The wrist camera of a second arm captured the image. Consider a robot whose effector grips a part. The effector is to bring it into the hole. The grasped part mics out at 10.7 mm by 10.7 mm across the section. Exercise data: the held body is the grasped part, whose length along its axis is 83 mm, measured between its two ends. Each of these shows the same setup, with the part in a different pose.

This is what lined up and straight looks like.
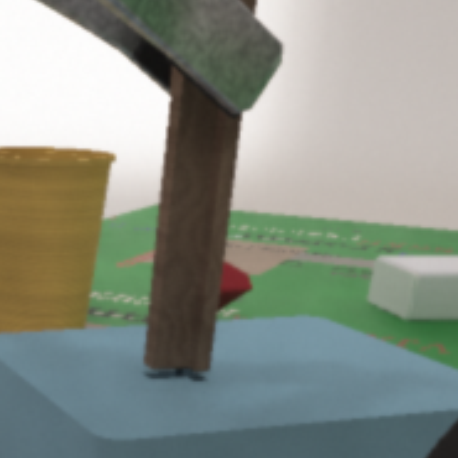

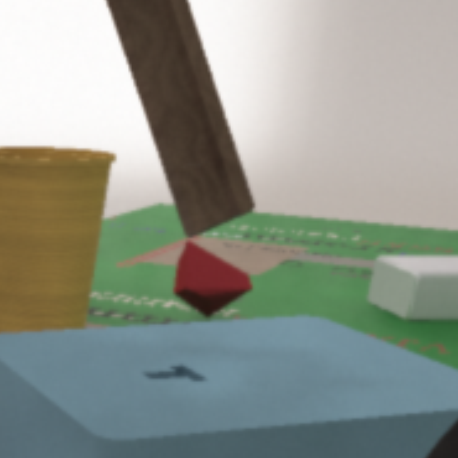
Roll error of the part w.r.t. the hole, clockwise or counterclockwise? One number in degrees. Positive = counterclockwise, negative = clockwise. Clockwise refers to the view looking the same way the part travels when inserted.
-1

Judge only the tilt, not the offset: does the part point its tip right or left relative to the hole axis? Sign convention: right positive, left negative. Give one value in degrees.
26

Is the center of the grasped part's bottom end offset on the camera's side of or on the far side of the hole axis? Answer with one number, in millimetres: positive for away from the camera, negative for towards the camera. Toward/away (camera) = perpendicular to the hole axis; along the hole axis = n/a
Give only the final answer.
-3.1

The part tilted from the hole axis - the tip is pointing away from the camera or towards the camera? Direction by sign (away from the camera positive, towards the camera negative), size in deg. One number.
-6

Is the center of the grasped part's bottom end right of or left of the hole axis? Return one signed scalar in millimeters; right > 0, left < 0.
5.3

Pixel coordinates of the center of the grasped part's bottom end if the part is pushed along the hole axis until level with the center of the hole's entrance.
(198, 380)

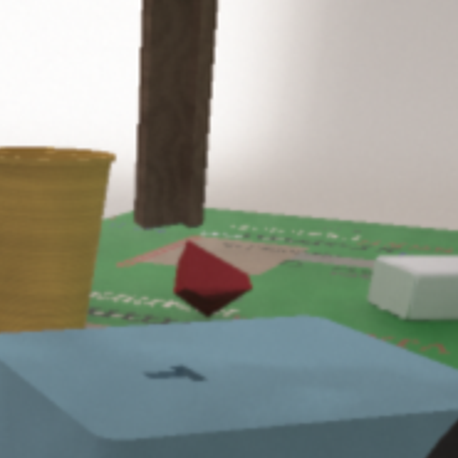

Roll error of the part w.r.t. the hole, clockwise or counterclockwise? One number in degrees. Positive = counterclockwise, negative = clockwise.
-1

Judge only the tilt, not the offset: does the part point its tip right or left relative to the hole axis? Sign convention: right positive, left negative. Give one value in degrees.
3

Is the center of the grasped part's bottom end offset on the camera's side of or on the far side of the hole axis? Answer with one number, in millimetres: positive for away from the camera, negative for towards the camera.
2.6

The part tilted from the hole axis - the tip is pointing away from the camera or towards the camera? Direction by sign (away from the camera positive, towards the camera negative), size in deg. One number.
8

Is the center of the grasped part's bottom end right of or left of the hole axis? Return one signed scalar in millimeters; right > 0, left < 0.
-4.4

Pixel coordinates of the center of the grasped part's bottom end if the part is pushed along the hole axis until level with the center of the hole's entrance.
(149, 369)

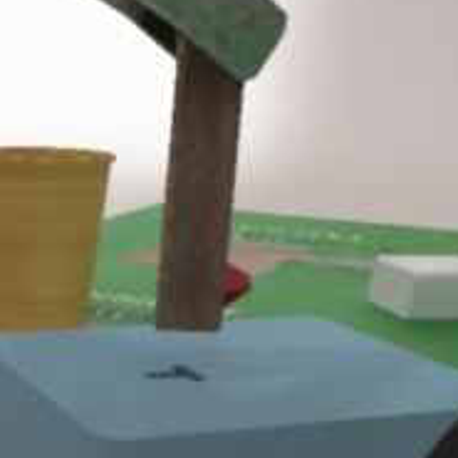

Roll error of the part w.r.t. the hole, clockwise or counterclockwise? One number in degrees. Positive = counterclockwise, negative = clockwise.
-6

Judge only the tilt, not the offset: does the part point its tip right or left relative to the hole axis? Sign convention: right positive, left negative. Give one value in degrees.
1

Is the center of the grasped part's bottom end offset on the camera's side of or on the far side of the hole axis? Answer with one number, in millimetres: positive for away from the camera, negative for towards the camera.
0.9

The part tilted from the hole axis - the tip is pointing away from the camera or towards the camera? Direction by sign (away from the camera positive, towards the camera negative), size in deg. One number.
-12

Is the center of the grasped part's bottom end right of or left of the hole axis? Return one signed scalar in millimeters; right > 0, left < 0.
1.4

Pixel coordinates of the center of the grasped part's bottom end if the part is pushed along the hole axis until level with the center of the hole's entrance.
(178, 373)

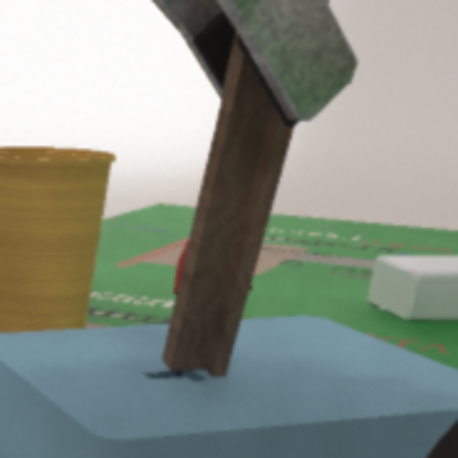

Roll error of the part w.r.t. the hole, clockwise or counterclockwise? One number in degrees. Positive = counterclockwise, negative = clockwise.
-2

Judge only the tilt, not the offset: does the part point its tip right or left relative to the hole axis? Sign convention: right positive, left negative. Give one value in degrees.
-6

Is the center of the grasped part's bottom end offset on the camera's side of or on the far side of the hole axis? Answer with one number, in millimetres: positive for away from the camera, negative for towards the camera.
2.0

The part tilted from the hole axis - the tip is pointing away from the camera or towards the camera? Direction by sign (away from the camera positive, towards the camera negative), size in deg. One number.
12

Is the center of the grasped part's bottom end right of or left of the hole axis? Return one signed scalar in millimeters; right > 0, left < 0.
3.4

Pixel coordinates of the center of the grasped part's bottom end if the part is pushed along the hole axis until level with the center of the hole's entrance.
(188, 372)

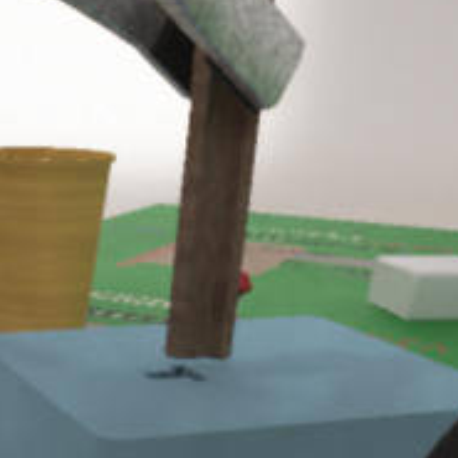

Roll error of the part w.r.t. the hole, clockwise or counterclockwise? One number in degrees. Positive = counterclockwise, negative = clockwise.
16

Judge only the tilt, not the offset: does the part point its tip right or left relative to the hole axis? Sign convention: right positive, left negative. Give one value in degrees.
0

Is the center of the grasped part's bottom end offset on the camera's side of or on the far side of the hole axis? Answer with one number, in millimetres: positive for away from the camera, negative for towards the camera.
1.7

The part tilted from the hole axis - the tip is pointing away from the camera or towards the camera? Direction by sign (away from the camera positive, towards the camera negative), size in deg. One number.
-8

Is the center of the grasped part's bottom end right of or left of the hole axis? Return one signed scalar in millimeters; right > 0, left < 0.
3.5

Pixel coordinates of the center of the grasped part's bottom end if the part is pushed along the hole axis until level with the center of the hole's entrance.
(189, 373)

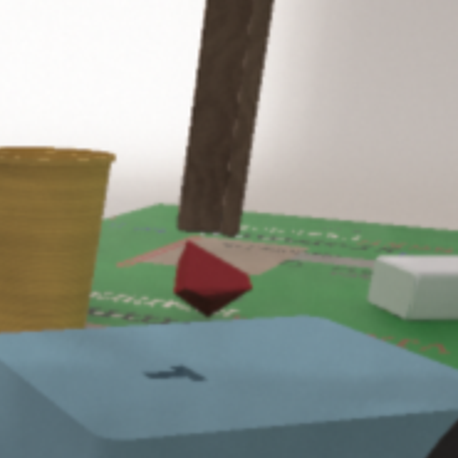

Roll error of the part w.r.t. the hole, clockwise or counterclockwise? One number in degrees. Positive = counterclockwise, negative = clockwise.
-26

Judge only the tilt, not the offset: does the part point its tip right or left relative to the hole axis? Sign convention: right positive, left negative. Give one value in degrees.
-1

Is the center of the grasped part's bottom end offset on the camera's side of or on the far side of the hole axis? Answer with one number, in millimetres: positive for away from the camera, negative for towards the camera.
-7.3

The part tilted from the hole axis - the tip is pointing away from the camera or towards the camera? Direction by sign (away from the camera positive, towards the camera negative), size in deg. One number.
-2

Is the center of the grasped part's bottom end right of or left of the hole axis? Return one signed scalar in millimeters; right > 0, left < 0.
3.4

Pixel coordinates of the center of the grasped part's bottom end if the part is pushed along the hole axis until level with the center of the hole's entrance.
(187, 385)

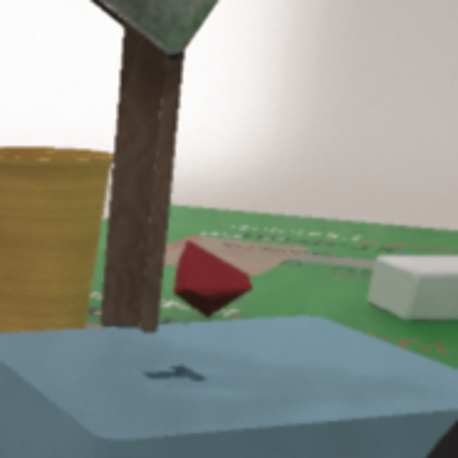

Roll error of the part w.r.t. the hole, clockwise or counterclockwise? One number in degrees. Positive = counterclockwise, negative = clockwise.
-25

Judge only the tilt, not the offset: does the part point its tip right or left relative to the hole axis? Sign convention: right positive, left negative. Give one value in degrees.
0

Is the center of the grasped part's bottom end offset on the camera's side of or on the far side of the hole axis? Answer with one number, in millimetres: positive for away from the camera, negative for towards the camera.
-4.7

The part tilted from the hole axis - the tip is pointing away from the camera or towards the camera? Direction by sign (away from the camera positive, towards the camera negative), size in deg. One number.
0

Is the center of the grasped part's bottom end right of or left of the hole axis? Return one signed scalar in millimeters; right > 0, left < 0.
-9.3

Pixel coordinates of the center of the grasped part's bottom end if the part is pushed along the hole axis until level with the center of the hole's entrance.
(123, 377)
